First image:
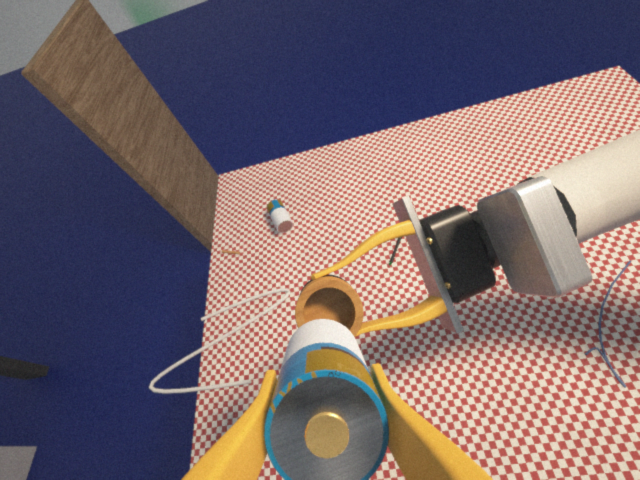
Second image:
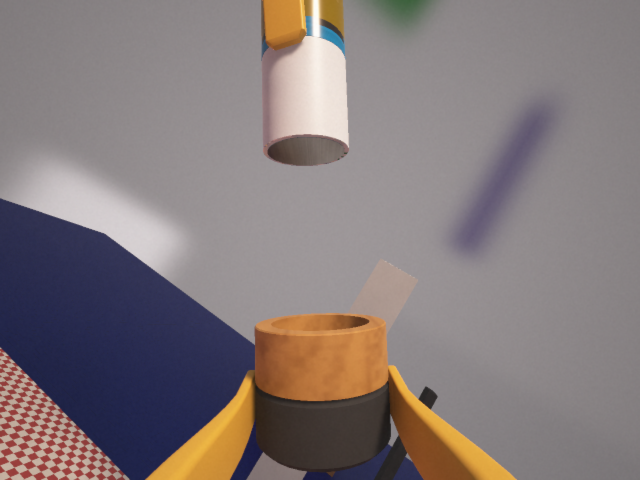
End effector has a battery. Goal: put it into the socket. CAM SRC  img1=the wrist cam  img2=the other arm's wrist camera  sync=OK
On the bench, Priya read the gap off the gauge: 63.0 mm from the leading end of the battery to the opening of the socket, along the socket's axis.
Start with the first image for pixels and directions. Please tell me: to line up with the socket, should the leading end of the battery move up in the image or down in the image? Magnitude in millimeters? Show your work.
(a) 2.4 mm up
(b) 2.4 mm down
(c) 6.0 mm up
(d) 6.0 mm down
Tip at [322, 355], socket at [329, 313]
Gap along the axis ≈ 63.0 mm
Pushed straight in, it lands at [320, 322]
Its miss has a component of 9.3 px down in the image
Scale that way ≈ 1.56 px/mm
Offset = 9.3 / 1.56 = 6.0 mm
Final answer: c
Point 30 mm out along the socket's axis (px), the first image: [331, 324]
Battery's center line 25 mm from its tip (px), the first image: [323, 378]
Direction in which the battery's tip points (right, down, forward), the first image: [-0.01, 0.02, 1.00]
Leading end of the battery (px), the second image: [306, 153]
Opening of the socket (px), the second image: [320, 321]
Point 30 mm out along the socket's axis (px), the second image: [317, 235]
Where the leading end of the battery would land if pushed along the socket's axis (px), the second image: [310, 318]
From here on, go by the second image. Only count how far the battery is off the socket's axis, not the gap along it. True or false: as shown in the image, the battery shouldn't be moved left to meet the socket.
True
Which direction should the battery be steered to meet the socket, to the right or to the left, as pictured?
It should be steered to the right.
